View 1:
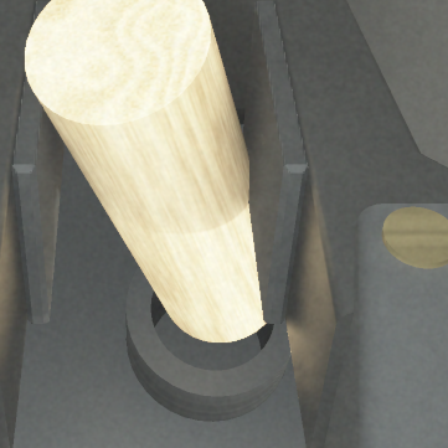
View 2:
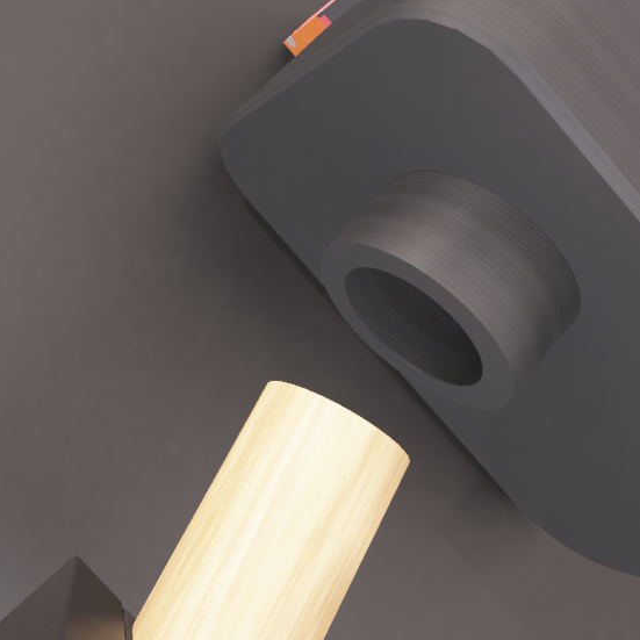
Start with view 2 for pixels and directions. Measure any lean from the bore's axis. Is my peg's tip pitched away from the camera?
No.
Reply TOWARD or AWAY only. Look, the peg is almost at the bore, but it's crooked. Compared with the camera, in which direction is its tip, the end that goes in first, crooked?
TOWARD
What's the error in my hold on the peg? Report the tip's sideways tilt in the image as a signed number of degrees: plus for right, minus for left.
-13°
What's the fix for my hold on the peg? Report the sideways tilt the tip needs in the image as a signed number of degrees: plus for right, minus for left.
13°
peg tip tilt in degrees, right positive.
-13
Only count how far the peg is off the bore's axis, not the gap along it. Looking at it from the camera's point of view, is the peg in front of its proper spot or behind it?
front
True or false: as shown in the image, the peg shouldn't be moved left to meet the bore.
False
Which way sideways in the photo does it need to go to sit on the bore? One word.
left
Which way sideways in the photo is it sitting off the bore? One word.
right
